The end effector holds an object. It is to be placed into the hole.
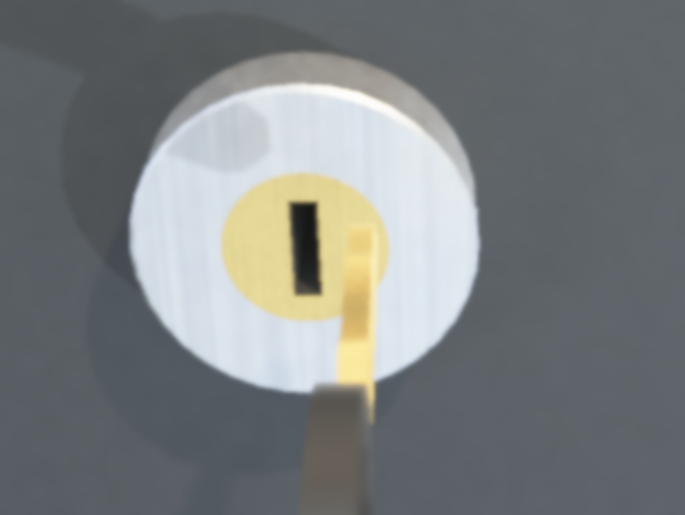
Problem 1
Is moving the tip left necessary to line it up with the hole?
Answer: yes

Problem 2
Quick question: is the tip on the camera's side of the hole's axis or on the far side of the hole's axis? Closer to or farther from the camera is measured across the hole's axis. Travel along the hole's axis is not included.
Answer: camera's side

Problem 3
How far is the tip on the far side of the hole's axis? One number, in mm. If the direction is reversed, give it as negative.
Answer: -7

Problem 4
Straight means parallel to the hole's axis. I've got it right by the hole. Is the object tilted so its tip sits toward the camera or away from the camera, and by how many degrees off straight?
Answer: Tip toward the camera, 5°

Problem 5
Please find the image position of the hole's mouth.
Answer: (305, 249)

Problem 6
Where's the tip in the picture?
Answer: (363, 238)

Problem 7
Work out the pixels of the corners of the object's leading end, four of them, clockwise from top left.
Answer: (350, 224), (375, 223), (376, 251), (351, 252)

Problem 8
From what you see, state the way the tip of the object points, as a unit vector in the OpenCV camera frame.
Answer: [-0.05, -0.56, 0.82]

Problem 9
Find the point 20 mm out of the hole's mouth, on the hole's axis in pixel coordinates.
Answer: (290, 367)

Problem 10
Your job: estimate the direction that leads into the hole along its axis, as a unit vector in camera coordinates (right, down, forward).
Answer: [-0.06, -0.49, 0.87]

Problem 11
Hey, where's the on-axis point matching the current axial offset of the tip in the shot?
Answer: (298, 304)

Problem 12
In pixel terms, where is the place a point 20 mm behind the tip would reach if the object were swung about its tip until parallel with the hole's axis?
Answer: (355, 367)

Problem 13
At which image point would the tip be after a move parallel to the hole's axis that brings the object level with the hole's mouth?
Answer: (366, 185)
